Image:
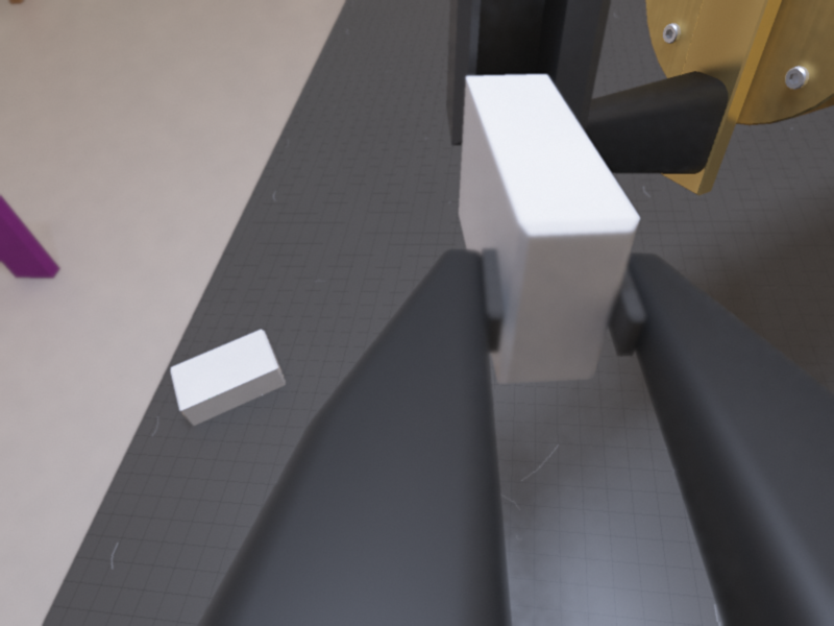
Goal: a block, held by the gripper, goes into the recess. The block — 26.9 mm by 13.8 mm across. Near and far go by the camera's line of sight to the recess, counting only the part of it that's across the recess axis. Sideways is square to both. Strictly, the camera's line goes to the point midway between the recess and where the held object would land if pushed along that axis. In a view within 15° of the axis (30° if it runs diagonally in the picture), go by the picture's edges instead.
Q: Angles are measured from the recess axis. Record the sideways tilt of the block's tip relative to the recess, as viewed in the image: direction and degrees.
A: Left, 3°
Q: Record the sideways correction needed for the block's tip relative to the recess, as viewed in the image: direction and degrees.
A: Right, 3°
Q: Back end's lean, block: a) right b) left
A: a
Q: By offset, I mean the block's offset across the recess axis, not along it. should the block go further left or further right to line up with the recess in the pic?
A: further right
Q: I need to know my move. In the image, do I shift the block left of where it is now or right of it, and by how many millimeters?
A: Right of it, 9.7 mm
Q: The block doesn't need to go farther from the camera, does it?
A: No, it doesn't.
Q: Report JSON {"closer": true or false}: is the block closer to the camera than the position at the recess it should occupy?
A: {"closer": false}
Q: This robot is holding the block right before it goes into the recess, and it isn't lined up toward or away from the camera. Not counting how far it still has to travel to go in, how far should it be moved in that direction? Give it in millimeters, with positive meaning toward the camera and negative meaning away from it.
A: +15.1 mm
